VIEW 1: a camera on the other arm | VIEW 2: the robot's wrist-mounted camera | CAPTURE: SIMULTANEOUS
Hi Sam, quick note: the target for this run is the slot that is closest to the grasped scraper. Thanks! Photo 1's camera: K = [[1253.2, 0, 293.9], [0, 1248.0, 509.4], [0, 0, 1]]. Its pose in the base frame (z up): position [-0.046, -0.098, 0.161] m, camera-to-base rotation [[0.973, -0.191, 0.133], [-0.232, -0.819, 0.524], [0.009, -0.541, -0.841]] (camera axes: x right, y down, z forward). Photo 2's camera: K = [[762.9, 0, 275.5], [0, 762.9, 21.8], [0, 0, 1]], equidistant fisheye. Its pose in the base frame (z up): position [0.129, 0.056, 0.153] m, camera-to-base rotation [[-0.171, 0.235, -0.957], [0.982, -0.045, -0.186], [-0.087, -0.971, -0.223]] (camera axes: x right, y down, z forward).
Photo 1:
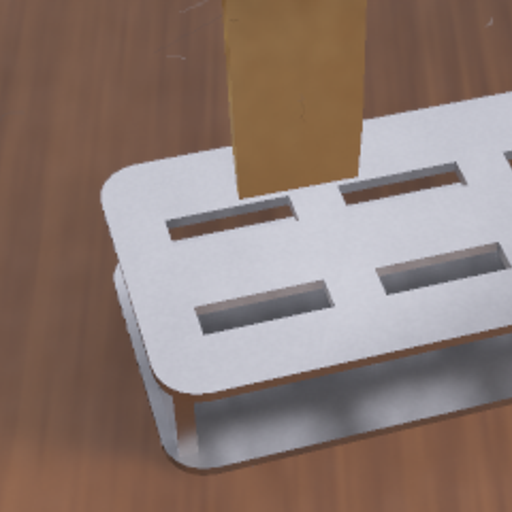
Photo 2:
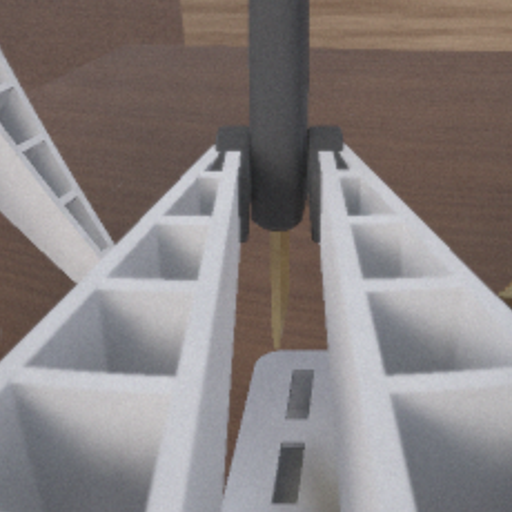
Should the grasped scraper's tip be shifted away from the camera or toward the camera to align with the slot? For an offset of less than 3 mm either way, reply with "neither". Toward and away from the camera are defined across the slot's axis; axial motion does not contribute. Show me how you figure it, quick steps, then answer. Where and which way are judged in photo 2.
Photo 2: tip at x=281, y=327, slot at x=300, y=394
Photo 1: tip at x=298, y=185, slot at x=264, y=306
Let g be the gap along the axis, d the offset away from photo 2's camera, and s the offset to the right in photo 2
s ≈ -3.0 mm
In photo 2 it looks 16.3 mm out along the axis: 0.76 g + 0.65 d + 0.01 s = 16.3
In photo 1 it looks 4.7 mm across the axis (right is positive): -0.91 d - 0.41 s = 4.7
Solving: g = 24.7 mm, d = -3.8 mm
=> Away

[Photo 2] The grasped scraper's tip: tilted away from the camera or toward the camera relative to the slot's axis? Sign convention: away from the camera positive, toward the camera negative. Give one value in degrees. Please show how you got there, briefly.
Tip at x=281, y=327
50 mm back along its center line: x=280, y=132
If it were straight, that would be at x=260, y=132
The difference has a component of 1.0 px toward the camera
At about 1.72 px/mm, that's 1.0 / 1.72 = 0.6 mm
Its rear end leans asin(0.6 / 50) = 1° that way, so its tip points away from the camera
=> 1

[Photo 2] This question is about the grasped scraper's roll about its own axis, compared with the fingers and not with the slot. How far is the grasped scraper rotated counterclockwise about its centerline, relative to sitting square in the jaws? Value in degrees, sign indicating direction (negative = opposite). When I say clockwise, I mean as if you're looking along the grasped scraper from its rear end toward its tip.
-7

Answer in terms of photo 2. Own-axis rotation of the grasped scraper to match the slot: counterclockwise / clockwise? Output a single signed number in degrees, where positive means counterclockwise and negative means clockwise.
1

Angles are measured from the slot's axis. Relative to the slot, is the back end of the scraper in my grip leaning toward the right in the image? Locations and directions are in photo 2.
Yes

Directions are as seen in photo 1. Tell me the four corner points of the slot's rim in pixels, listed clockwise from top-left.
x=193, y=307, x=323, y=279, x=335, y=306, x=203, y=335

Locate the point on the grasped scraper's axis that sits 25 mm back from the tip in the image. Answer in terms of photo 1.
x=295, y=10

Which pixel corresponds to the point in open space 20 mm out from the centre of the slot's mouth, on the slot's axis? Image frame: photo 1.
x=262, y=206

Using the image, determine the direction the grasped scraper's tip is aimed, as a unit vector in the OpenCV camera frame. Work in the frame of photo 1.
[0.02, 0.60, 0.80]

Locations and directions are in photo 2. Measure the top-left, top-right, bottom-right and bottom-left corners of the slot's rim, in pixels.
x=293, y=369, x=314, y=369, x=308, y=420, x=284, y=419

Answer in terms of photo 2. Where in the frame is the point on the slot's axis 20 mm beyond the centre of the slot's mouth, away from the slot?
x=294, y=333

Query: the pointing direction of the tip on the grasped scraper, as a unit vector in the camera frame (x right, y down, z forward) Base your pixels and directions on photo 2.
[0.01, 0.97, 0.23]

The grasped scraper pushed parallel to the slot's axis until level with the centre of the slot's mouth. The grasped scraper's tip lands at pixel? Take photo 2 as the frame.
x=289, y=404

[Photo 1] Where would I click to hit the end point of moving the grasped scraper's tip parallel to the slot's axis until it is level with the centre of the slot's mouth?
x=296, y=312
